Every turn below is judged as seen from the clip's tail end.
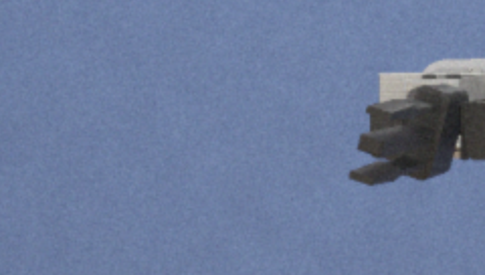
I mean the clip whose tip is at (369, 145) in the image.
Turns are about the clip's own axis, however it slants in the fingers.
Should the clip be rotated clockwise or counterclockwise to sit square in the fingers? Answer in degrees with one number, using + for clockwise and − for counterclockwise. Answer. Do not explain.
16
